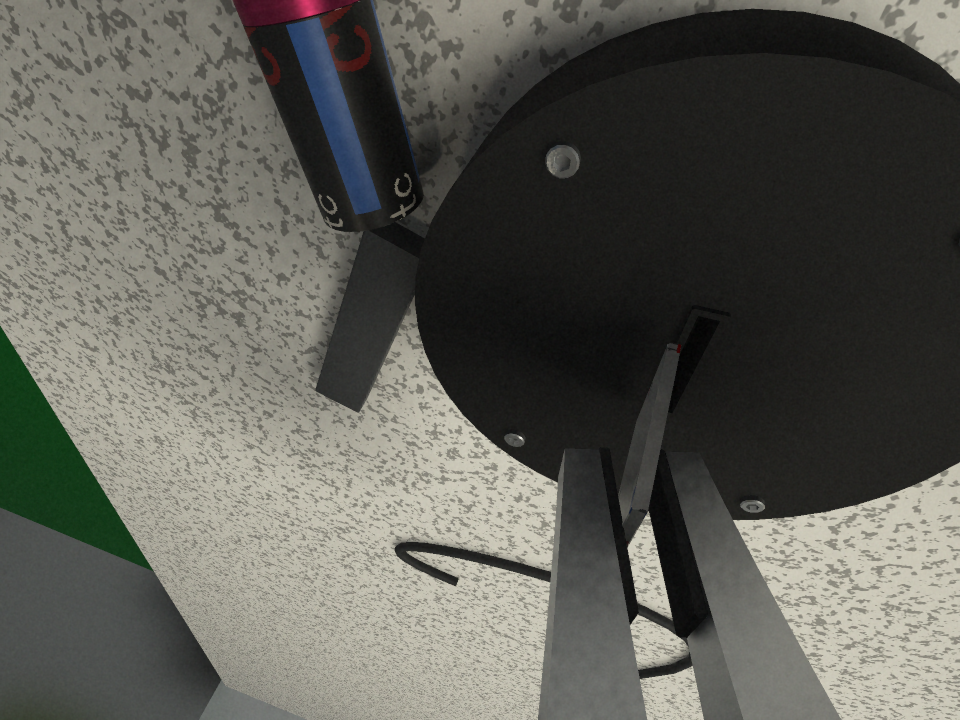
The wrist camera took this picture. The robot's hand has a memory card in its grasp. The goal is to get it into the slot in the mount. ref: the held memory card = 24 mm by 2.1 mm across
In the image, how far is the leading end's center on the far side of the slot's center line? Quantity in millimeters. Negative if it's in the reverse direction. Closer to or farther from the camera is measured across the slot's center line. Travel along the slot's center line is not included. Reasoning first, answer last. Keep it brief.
Leading end at (656, 385), slot at (684, 369)
Gap along the axis ≈ 4.2 mm
Pushed straight in, it lands at (658, 369)
Its miss has a component of 2.4 px away from the camera
Scale that way ≈ 3.77 px/mm
Offset = 2.4 / 3.77 = 0.6 mm
Answer: 0.6

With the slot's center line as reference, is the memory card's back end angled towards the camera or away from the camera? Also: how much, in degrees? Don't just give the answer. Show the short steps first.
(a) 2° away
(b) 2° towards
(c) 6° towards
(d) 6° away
Leading end at (656, 385)
20 mm back along its center line: (636, 477)
If it were straight, that would be at (649, 476)
The difference has a component of 2.7 px away from the camera
At about 3.58 px/mm, that's 2.7 / 3.58 = 0.8 mm
Its back end leans asin(0.8 / 20) = 2° that way, so its leading end points towards the camera
Answer: a

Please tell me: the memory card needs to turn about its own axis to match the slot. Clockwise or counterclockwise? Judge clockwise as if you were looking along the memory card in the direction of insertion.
Clockwise

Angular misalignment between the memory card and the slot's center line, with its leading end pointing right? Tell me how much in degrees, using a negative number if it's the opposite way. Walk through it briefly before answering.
Leading end at (656, 385)
20 mm back along its center line: (636, 477)
If it were straight, that would be at (649, 476)
The difference has a component of 13.2 px left
At about 6.54 px/mm, that's 13.2 / 6.54 = 2.0 mm
Its back end leans asin(2.0 / 20) = 6° that way, so its leading end points right
Answer: 6

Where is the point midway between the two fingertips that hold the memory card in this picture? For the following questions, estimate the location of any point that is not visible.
(625, 461)

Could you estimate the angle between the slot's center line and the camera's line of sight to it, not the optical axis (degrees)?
45

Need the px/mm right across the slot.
5.7

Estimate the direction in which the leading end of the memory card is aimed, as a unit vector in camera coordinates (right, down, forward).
[0.37, -0.70, 0.61]

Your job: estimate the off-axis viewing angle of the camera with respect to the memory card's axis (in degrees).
49
